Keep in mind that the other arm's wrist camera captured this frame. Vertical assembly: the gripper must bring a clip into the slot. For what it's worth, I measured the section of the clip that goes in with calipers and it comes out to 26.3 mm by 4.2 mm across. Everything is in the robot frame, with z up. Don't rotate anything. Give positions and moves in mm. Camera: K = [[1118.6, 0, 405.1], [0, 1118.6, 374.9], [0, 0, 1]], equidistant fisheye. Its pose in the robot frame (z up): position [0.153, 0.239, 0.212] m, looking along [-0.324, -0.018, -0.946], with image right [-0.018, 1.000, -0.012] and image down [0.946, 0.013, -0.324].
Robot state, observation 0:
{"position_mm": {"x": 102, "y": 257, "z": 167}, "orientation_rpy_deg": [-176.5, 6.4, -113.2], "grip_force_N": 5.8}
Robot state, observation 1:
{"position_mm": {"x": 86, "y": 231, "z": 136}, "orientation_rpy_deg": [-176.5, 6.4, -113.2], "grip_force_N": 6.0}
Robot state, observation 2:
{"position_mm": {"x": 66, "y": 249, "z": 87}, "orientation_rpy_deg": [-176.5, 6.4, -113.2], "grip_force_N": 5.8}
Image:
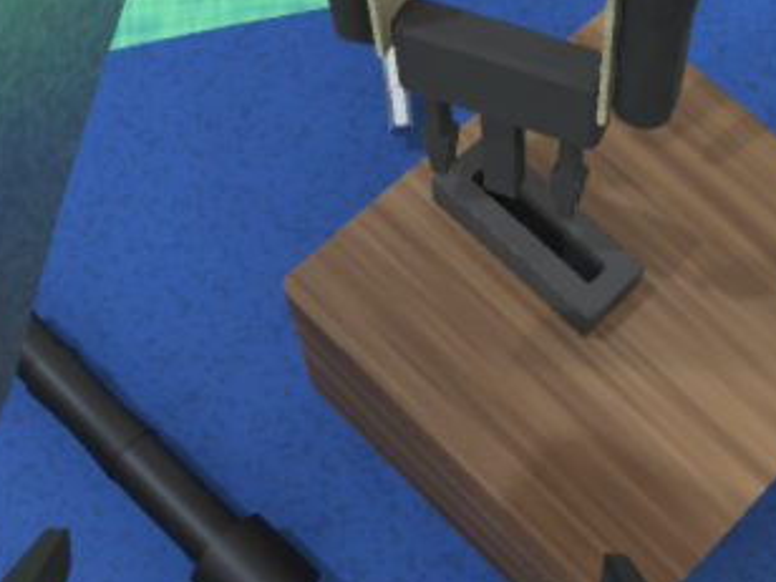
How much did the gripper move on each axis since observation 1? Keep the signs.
{"x": -20, "y": 18, "z": -49}

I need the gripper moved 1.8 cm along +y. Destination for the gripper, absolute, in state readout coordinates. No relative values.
{"x": 66, "y": 267, "z": 87}

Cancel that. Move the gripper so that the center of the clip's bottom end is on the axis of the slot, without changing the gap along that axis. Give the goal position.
{"x": 68, "y": 255, "z": 87}
